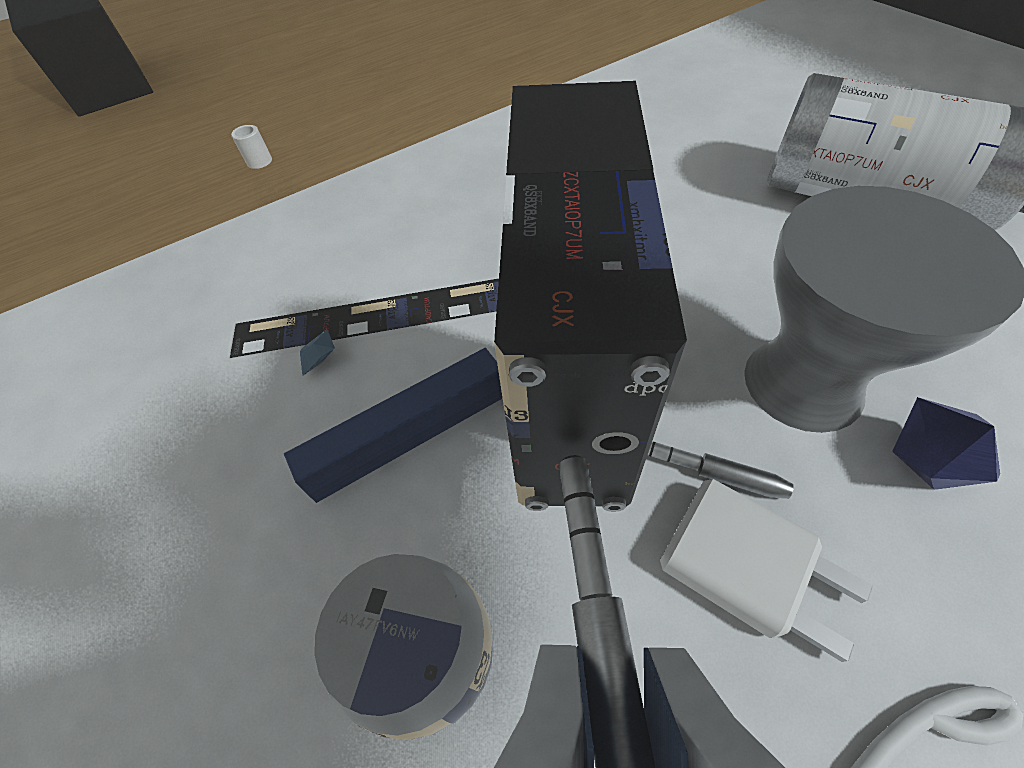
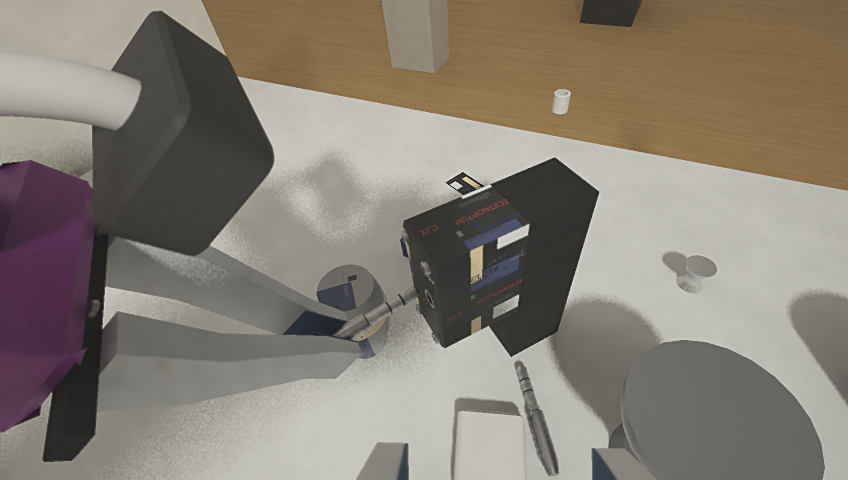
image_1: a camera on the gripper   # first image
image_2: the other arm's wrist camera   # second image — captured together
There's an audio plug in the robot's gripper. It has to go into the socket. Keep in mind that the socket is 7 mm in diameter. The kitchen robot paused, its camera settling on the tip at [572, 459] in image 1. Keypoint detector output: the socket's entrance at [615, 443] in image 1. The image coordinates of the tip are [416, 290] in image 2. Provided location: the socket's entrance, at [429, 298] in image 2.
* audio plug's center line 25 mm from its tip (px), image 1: [592, 575]
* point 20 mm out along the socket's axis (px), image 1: [622, 533]
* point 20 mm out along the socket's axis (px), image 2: [392, 316]
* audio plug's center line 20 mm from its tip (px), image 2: [383, 311]
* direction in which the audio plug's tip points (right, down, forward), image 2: [0.82, -0.47, 0.31]
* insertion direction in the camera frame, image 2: [0.89, -0.39, 0.24]
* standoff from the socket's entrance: 2.7 mm
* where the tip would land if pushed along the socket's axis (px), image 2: [421, 288]
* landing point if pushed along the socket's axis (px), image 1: [571, 448]

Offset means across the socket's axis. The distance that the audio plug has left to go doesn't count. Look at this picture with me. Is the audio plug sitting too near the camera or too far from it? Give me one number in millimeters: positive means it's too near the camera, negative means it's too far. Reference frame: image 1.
-1.6 mm

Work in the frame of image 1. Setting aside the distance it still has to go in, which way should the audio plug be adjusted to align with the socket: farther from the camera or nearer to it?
Nearer

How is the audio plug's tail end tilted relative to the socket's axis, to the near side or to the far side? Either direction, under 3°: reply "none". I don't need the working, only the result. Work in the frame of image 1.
none

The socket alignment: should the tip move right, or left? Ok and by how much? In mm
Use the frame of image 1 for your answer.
right, 9.6 mm

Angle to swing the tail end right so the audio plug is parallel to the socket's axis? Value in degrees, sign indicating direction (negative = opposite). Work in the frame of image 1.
-7
